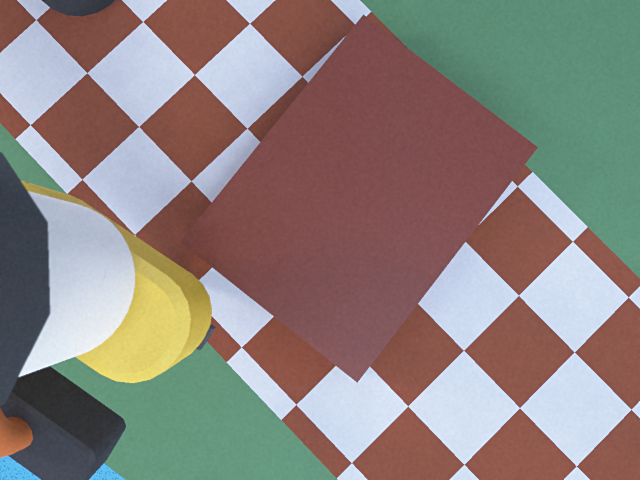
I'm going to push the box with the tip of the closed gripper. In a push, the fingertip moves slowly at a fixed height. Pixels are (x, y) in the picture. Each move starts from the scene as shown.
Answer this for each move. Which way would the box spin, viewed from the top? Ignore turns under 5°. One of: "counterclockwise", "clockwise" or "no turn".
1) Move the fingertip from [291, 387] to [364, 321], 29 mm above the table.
counterclockwise
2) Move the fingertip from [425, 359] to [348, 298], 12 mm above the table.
clockwise
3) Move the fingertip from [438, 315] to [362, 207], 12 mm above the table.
no turn
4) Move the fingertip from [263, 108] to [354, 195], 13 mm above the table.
no turn
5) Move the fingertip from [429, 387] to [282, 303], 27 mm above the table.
clockwise
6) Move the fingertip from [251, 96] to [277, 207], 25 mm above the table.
counterclockwise
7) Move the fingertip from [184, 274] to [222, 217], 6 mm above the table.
clockwise
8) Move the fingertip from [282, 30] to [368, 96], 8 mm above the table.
clockwise
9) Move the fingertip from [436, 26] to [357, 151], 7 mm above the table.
counterclockwise
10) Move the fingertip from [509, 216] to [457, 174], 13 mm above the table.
counterclockwise
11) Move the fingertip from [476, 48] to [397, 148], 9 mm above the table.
no turn
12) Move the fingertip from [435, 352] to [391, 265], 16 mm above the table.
no turn
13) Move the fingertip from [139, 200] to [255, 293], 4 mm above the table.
counterclockwise
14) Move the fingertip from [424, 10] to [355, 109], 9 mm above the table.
counterclockwise
